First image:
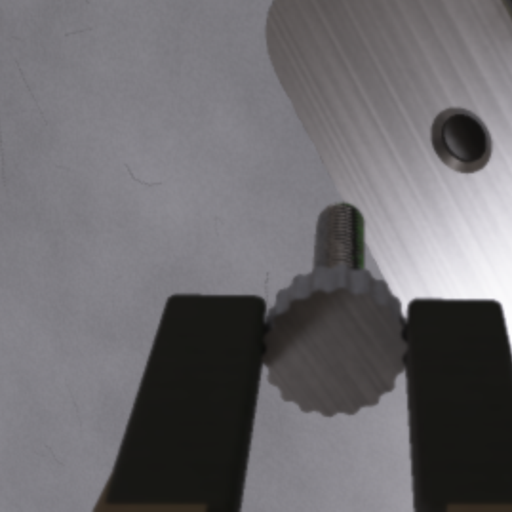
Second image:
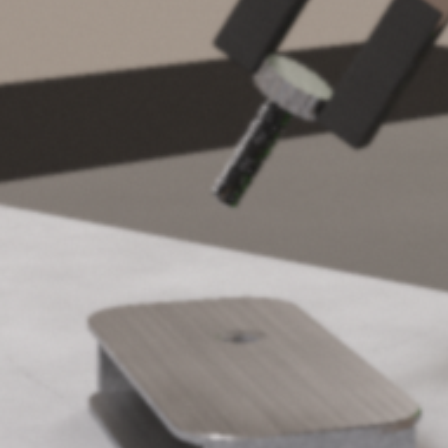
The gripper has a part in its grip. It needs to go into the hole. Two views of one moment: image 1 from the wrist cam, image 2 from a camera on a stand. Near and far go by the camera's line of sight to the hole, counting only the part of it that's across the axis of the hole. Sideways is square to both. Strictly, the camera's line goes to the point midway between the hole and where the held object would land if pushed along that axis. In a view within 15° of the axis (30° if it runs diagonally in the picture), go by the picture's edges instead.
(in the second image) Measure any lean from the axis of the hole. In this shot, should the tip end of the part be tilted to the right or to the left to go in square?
It should be tilted to the right.

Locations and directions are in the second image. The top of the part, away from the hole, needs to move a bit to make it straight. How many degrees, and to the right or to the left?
31° to the left

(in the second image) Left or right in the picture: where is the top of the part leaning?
Right

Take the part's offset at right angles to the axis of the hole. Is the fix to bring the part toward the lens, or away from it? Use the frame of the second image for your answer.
Away from the lens, 1 mm.

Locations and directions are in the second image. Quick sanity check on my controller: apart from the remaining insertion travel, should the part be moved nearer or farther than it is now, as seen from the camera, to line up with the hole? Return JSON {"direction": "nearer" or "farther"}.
{"direction": "farther"}

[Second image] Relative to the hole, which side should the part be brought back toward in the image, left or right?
Right

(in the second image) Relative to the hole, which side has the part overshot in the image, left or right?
Left

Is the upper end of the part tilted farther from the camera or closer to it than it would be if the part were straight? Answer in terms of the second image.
closer

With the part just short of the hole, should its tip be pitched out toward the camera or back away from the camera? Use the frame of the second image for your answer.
Out toward the camera
